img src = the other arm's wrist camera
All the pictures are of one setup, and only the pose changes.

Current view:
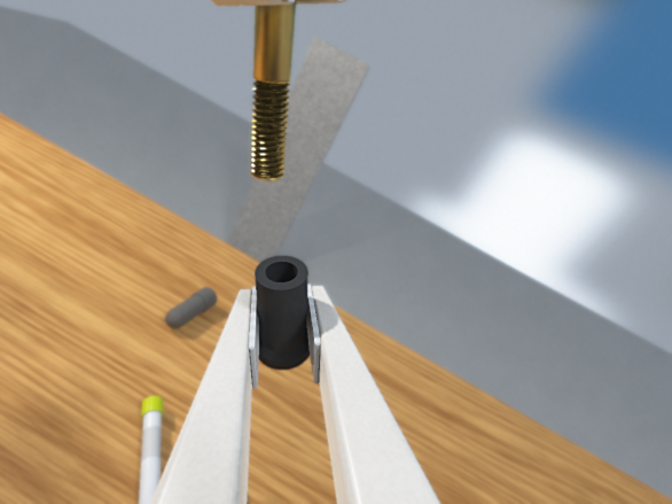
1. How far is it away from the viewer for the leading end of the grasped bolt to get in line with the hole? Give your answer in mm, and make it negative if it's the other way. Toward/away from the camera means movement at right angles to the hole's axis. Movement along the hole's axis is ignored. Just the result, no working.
1

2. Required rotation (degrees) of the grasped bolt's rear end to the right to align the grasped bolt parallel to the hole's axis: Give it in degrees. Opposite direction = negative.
-5

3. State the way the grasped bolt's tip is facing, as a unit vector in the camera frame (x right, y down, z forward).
[-0.10, 0.86, 0.51]

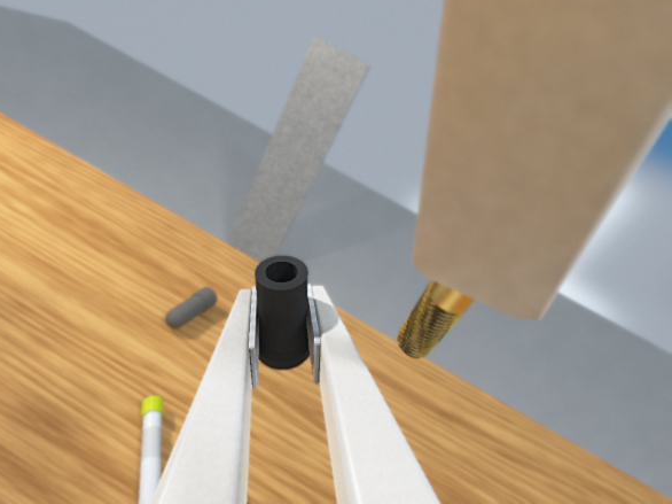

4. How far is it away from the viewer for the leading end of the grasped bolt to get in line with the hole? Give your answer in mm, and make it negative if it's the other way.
16

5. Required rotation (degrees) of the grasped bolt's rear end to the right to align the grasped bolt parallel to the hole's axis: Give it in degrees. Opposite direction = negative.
-6

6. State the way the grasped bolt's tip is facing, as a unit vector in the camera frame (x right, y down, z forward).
[-0.09, 0.64, 0.76]

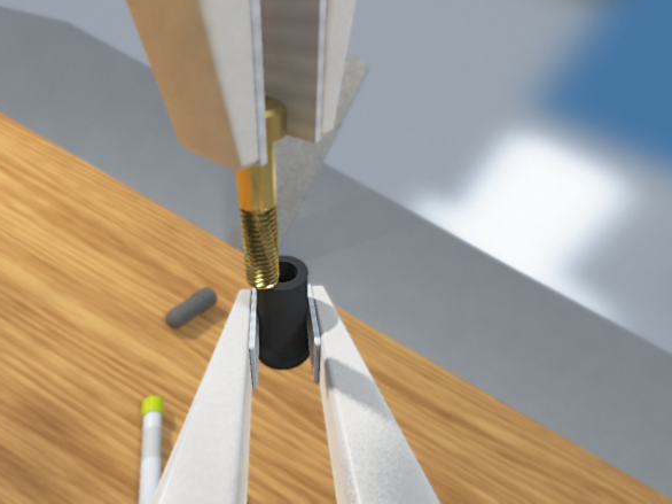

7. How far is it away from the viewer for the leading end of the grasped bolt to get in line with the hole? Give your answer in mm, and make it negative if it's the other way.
10

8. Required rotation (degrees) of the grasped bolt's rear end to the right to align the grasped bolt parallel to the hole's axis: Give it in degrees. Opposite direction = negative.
0

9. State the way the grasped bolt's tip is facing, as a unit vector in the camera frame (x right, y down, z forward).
[-0.02, 0.82, 0.57]

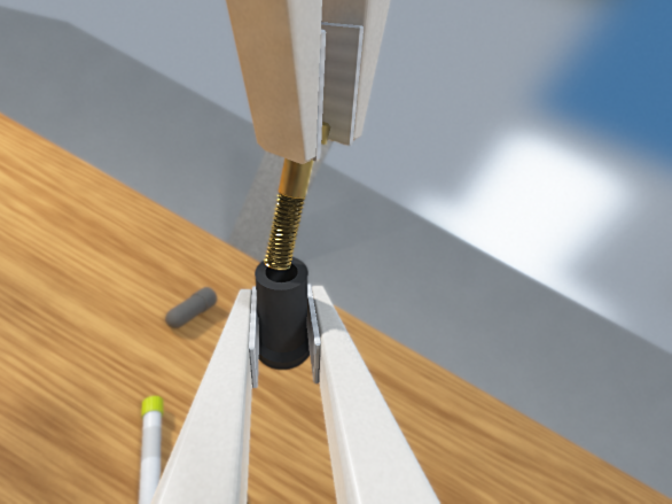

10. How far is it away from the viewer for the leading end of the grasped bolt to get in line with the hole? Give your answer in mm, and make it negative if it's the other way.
-1

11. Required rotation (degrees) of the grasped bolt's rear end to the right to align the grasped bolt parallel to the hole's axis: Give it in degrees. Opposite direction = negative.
-13

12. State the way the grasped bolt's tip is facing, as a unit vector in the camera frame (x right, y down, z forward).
[-0.22, 0.93, 0.29]

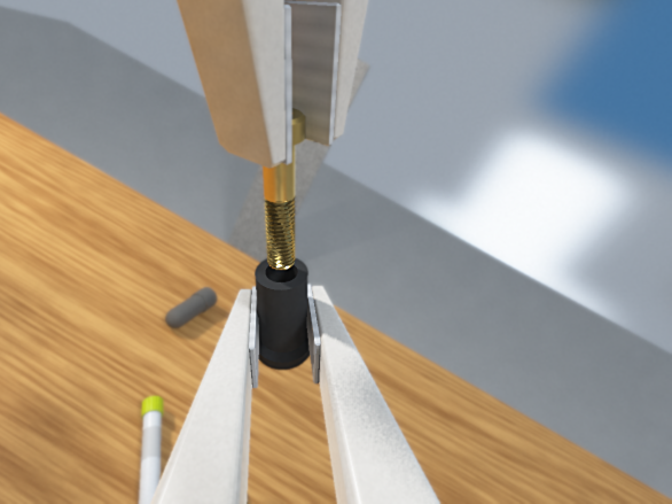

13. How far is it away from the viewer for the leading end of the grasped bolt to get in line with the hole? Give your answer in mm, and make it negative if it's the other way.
0

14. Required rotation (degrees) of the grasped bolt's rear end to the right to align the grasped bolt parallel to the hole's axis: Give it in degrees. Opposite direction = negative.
0

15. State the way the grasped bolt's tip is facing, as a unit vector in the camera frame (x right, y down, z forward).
[-0.02, 0.82, 0.57]

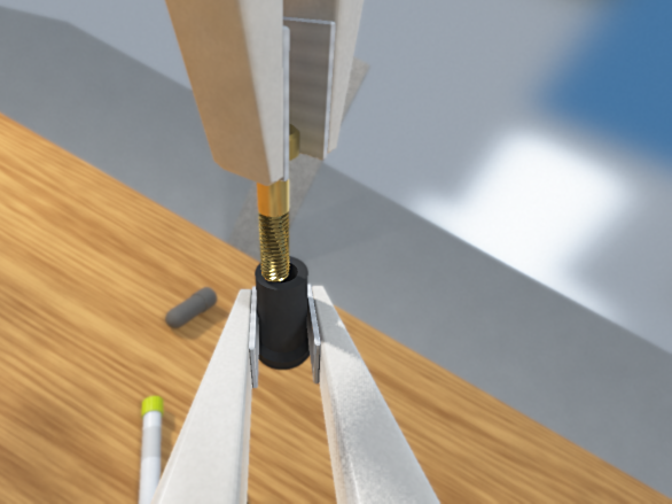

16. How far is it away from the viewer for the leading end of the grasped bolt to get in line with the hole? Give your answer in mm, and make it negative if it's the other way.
1

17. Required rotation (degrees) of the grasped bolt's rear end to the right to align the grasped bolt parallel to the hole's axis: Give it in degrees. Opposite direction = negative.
-1

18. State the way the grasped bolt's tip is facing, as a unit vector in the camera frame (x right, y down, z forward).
[-0.03, 0.82, 0.58]

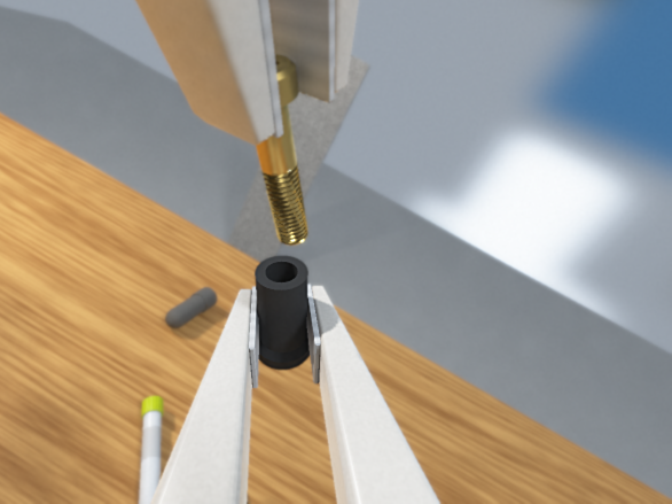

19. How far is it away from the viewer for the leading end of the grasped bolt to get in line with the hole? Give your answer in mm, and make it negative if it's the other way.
4

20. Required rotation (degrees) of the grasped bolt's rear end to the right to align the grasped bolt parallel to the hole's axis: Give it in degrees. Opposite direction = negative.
8

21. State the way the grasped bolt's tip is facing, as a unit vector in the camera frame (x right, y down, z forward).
[0.11, 0.70, 0.70]

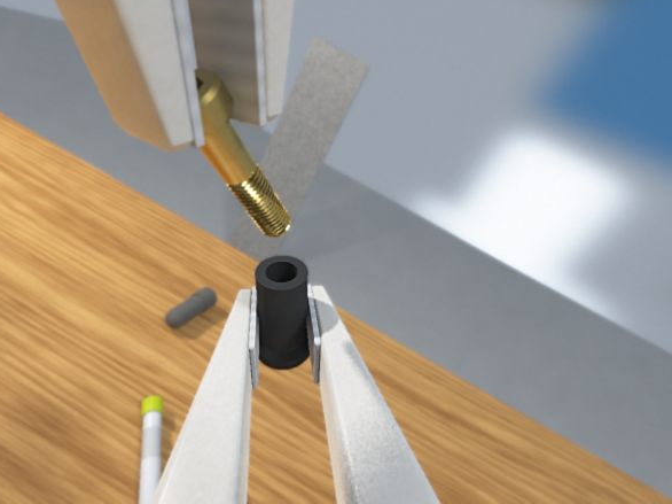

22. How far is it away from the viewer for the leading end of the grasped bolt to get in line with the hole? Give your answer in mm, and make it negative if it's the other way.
2

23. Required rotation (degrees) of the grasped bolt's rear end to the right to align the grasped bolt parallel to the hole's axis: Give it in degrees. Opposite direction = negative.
20

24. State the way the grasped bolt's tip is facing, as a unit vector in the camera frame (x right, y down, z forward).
[0.30, 0.51, 0.80]
